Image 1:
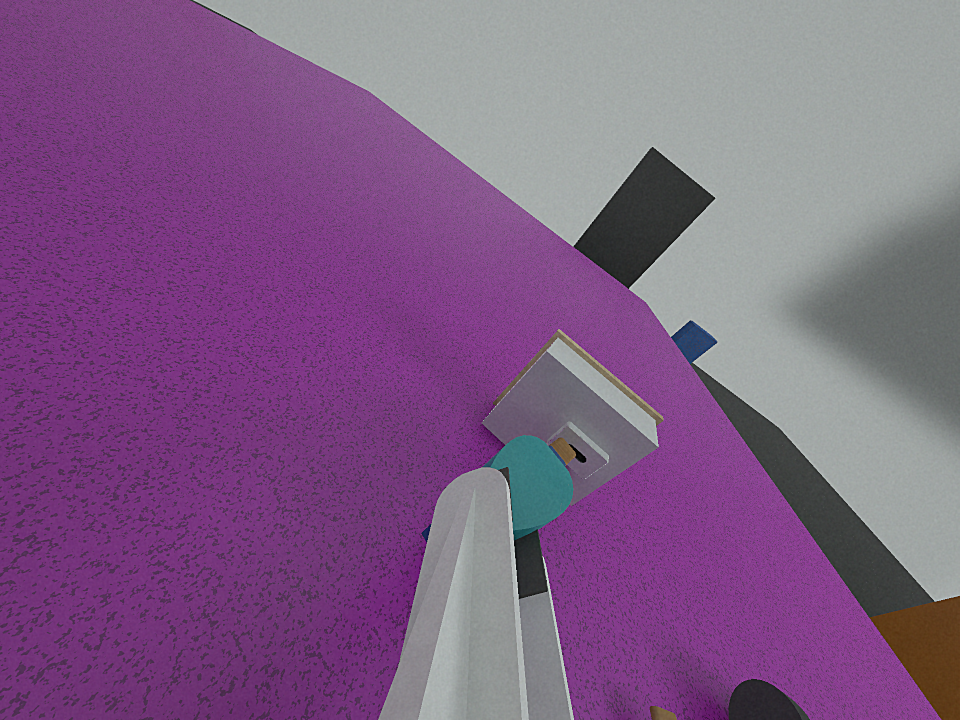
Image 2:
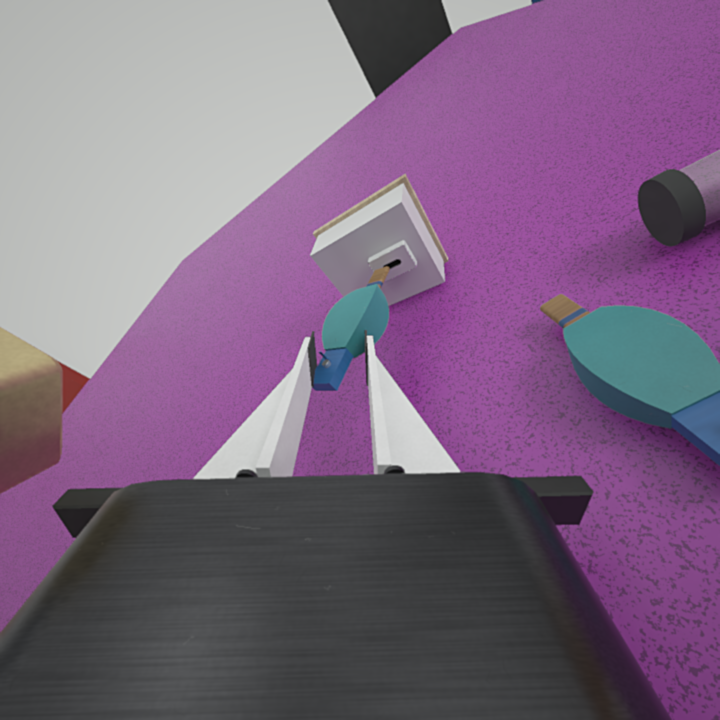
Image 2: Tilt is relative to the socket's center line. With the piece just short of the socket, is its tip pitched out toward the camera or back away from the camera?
Out toward the camera
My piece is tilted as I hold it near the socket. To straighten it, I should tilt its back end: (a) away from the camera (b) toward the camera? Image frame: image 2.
b
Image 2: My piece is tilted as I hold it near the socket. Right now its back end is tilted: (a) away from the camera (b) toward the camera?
a
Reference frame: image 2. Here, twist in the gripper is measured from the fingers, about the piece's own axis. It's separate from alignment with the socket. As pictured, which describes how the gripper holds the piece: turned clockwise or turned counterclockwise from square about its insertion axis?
It's held turned counterclockwise from square.
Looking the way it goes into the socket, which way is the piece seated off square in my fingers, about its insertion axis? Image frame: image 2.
Counterclockwise
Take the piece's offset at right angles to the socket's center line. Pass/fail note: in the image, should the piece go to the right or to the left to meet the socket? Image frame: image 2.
To the right
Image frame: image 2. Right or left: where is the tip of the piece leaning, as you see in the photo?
right
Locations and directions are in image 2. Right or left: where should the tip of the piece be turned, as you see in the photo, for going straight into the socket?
left
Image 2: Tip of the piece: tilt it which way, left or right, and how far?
14° to the left
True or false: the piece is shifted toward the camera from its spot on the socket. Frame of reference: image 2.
False
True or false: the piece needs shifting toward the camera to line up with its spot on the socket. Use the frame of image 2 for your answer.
True
